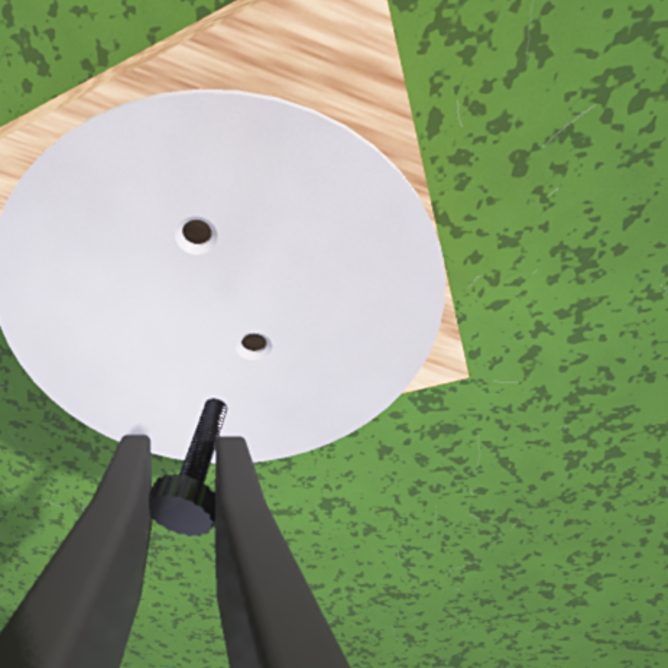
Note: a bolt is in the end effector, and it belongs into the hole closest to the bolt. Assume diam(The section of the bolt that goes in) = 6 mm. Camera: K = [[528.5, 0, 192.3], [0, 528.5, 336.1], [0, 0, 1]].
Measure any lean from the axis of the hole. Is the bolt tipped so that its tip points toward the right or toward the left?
Its tip points toward the right.
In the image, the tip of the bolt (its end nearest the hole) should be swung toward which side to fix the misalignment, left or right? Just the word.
left
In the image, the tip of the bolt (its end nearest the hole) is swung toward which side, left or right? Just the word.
right
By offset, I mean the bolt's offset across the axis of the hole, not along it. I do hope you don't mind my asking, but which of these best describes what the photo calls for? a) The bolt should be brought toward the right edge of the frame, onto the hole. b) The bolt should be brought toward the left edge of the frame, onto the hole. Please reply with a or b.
a
